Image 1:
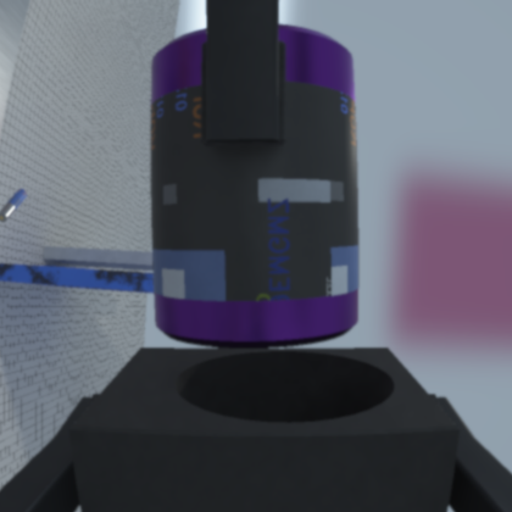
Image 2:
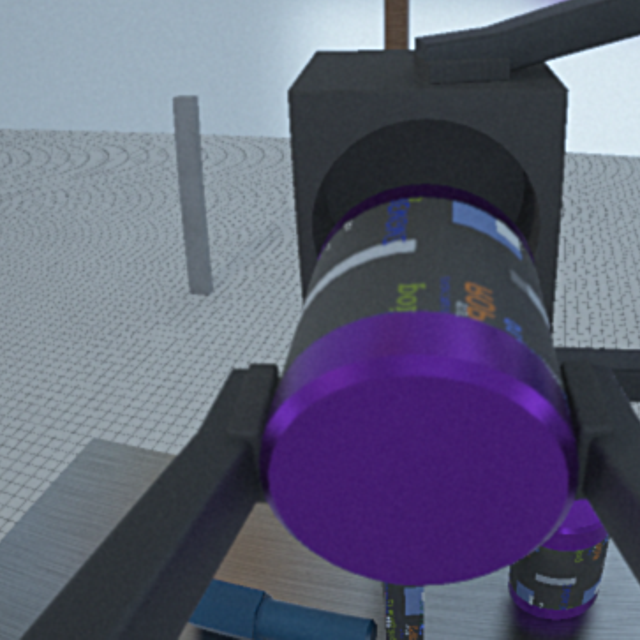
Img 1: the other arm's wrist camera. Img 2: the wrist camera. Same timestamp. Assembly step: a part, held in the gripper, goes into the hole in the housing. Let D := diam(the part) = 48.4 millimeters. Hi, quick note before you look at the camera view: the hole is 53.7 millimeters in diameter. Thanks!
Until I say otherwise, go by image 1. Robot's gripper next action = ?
Shift the part 6.8 mm right. Then slide it straight in.
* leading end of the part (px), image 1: [256, 327]
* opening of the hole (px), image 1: [284, 379]
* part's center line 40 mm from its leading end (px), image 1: [253, 159]
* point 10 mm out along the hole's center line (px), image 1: [285, 340]
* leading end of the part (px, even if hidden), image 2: [426, 282]
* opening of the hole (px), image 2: [426, 230]
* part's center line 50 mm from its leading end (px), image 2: [420, 428]
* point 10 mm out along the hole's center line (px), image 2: [426, 248]
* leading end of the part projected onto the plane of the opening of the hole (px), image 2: [425, 256]
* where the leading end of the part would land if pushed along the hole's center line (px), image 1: [257, 379]
